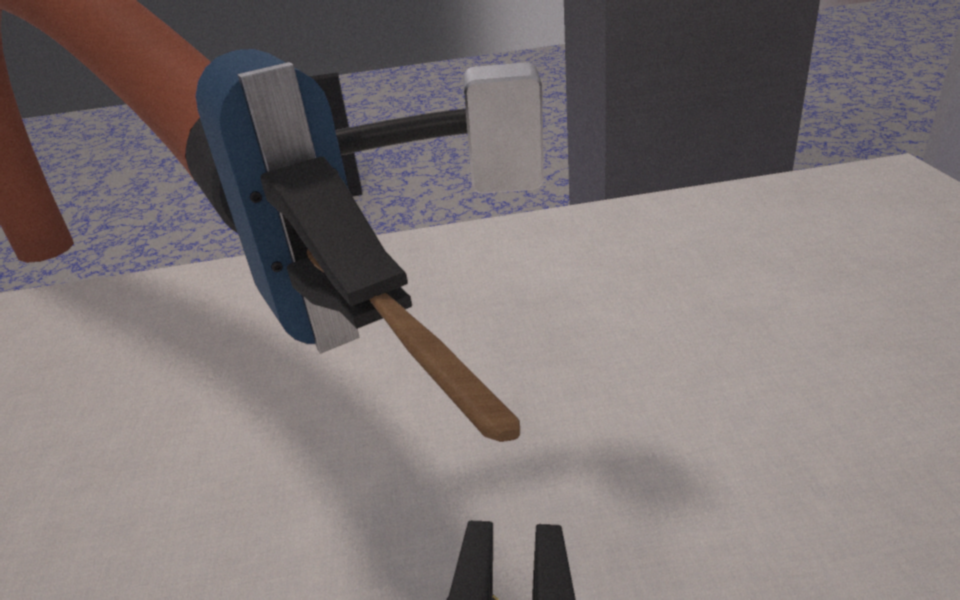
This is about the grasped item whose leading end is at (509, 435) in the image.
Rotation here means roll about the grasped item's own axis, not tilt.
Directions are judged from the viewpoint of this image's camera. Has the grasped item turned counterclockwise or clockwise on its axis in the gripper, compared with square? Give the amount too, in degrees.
22° clockwise

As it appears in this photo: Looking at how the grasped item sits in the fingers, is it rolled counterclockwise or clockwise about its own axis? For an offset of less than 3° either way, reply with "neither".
clockwise

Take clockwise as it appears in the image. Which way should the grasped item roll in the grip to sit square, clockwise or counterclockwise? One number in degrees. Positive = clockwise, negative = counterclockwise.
-22

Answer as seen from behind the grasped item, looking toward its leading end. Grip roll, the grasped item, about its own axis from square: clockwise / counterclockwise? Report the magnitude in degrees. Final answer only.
22° counterclockwise
